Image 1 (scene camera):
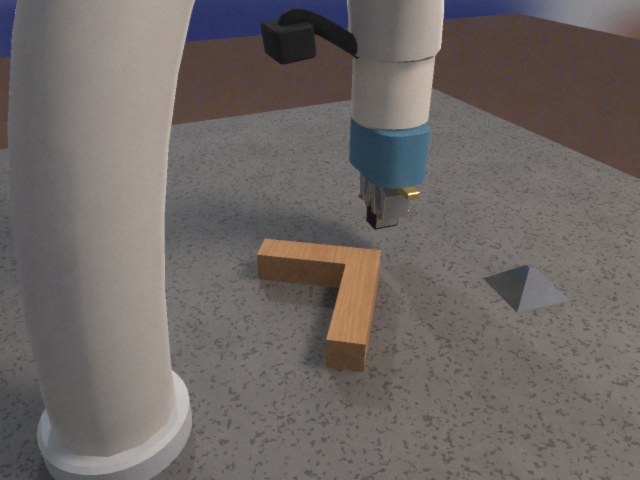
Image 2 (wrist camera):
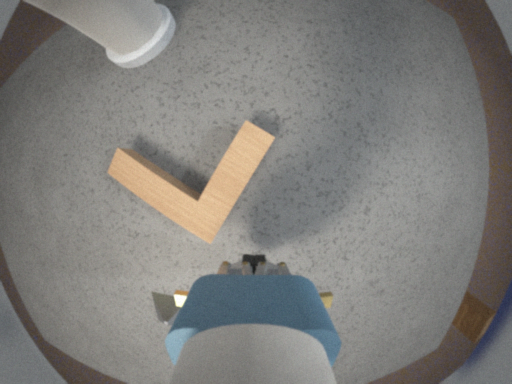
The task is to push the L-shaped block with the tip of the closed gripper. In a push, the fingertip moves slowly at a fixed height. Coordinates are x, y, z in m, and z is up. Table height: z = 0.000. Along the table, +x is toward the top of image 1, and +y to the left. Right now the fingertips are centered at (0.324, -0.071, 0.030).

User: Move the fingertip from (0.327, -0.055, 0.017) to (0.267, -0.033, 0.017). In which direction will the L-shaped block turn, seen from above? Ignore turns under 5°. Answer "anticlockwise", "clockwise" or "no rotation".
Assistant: no rotation
